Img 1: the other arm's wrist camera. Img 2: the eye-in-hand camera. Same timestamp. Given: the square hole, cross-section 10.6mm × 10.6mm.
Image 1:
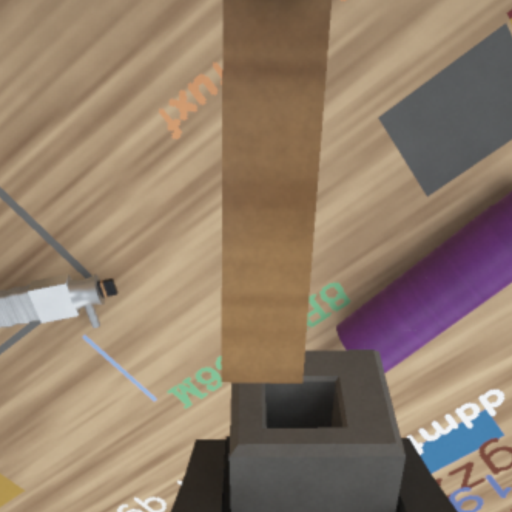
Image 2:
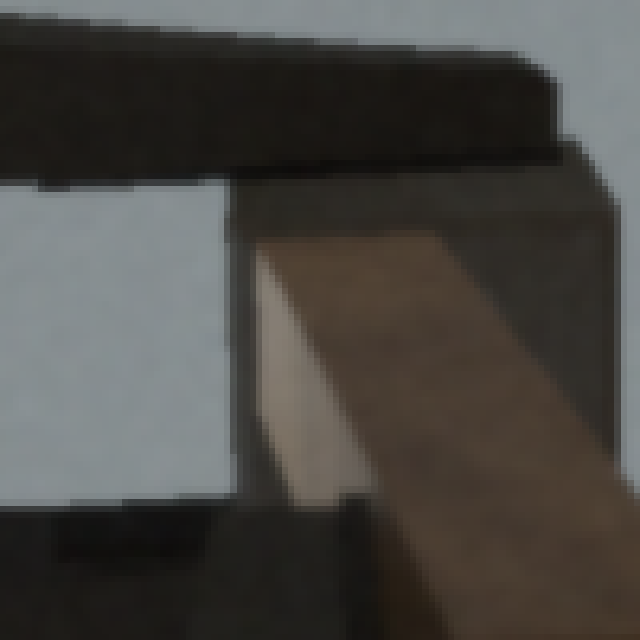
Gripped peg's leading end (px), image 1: (261, 363)
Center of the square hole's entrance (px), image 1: (302, 400)
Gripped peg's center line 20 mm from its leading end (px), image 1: (266, 215)
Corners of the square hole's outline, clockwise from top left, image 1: (264, 378), (335, 378), (343, 425), (266, 425)
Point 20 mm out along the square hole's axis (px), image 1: (309, 278)
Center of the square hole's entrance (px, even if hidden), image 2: (398, 386)
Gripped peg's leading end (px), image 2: (346, 323)
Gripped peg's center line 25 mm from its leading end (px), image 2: (416, 446)
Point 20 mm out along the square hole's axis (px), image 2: (412, 474)
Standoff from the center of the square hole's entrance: 9.0 mm
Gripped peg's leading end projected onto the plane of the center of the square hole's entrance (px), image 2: (343, 290)
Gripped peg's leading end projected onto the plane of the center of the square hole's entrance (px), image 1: (260, 415)
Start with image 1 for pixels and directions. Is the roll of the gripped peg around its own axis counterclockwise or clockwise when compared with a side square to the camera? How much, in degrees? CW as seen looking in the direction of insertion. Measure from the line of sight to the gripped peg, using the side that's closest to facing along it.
2 degrees counterclockwise
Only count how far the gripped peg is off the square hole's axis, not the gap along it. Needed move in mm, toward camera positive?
-3.6 mm
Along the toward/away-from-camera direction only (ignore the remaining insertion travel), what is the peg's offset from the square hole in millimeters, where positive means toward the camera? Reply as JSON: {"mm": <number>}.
{"mm": 3.6}
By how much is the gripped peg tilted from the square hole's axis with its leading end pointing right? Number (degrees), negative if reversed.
-1
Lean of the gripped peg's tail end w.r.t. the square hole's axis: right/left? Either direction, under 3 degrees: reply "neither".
neither
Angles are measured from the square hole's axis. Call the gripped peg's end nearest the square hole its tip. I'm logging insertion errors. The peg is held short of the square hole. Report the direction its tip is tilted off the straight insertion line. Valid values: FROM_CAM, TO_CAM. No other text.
TO_CAM
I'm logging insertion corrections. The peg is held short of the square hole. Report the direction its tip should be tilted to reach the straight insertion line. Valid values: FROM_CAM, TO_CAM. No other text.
FROM_CAM
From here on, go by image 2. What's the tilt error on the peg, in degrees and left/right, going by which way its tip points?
7° left
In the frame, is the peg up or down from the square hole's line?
It's up from the line in the frame.
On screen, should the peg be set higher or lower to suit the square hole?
lower
